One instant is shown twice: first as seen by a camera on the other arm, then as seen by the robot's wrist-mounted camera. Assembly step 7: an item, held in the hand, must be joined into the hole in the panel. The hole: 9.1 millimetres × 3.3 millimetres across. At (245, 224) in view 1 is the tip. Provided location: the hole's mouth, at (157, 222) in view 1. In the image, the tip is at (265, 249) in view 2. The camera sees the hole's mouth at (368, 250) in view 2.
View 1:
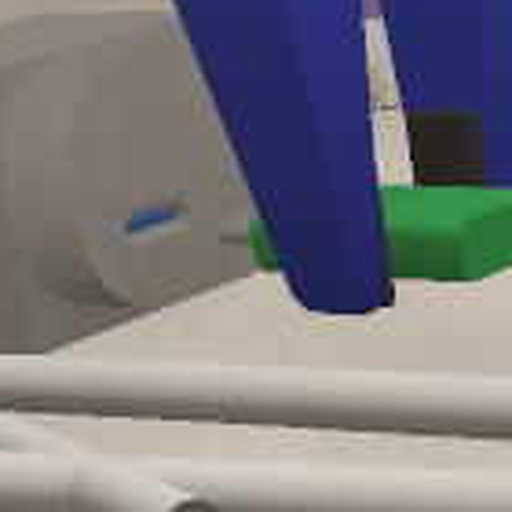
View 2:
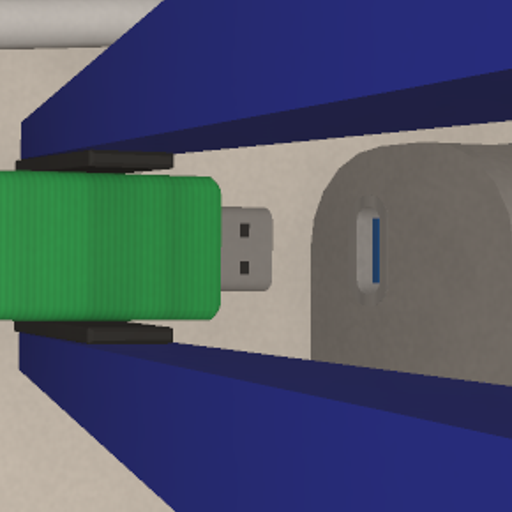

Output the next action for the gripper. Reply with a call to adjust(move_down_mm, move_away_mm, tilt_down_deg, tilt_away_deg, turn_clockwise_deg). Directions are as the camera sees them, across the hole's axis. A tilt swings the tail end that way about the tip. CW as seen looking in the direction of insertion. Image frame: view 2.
adjust(0.0, 0.2, 0, 0, 0)
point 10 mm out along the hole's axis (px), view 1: (229, 225)
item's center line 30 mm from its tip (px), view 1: (479, 234)
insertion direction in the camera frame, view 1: [-0.82, -0.05, 0.58]
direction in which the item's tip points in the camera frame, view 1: [-0.82, -0.06, 0.58]
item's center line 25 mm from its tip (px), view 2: (35, 245)
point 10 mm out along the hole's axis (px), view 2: (283, 249)
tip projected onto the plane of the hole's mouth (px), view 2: (369, 250)
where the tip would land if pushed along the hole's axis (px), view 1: (157, 220)

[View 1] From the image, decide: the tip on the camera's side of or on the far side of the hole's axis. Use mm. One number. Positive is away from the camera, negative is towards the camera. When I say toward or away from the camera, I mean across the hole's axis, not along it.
0

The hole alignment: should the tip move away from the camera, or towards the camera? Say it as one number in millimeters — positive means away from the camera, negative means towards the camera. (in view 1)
0
